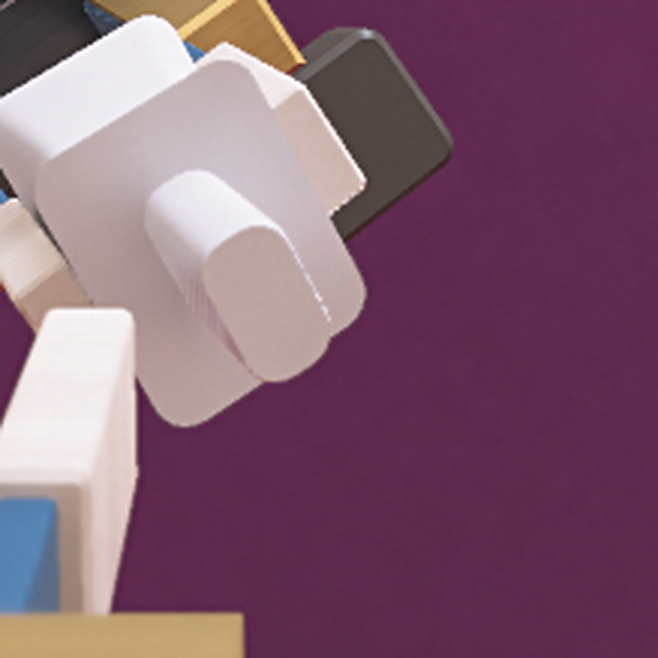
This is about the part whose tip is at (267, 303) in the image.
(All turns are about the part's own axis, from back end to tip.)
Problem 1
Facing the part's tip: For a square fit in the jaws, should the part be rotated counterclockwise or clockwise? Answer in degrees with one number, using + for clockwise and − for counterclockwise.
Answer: -5.3
